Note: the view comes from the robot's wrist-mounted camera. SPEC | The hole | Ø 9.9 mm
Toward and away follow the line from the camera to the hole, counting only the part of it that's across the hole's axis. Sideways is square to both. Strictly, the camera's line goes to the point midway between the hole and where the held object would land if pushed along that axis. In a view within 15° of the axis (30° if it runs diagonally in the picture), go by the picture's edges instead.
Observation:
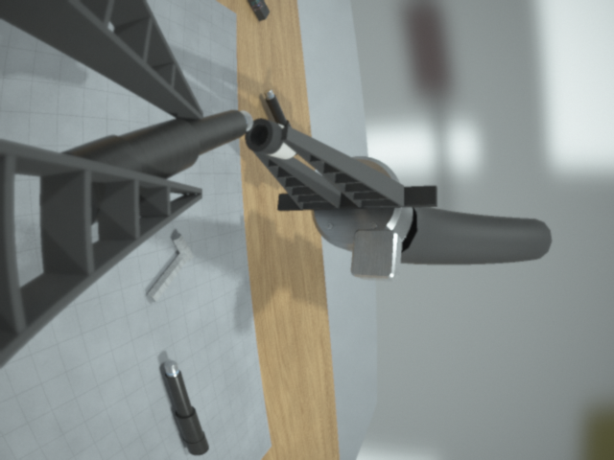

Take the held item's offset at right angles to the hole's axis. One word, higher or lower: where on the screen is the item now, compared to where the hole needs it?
higher

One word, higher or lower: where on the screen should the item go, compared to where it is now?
lower

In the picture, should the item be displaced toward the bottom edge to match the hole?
Yes

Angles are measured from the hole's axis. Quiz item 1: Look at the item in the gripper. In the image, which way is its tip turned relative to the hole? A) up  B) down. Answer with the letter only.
A

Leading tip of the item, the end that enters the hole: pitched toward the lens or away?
Away
